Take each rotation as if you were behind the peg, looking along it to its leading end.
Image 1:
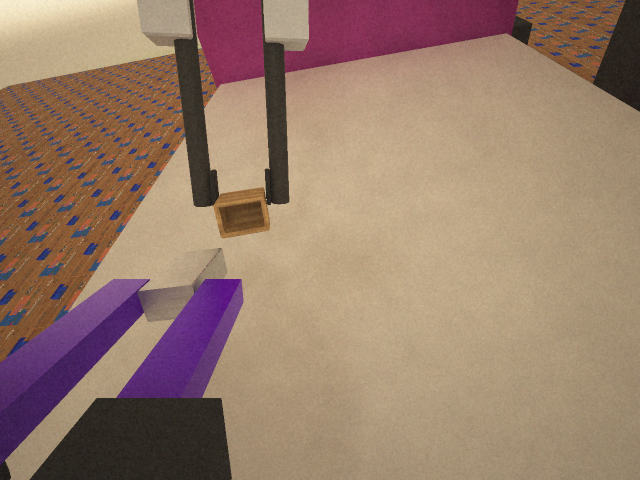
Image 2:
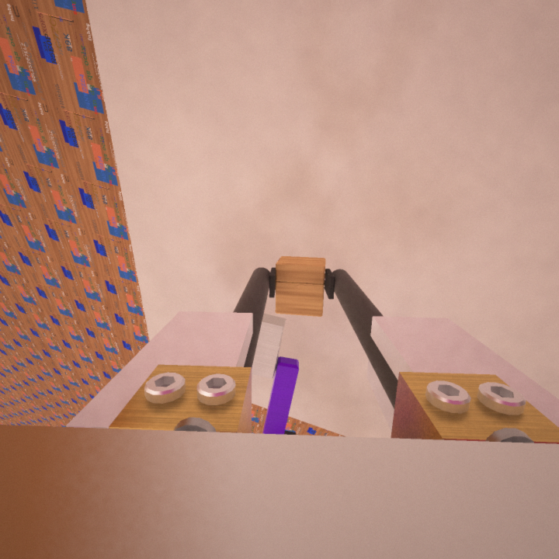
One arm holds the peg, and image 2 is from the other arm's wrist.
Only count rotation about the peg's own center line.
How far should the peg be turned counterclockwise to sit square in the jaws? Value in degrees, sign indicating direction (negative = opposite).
-7.1

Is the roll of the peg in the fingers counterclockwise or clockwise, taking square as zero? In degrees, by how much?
7.1° counterclockwise
